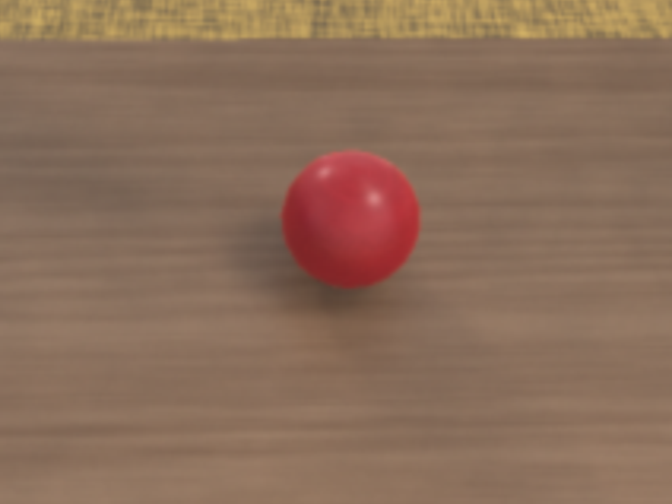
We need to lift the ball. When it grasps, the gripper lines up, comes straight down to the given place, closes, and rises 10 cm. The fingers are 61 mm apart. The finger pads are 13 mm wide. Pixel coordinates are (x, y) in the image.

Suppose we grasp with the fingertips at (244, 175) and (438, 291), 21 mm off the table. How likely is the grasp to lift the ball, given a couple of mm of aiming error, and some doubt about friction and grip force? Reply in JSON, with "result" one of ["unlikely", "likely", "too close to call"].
{"result": "likely"}
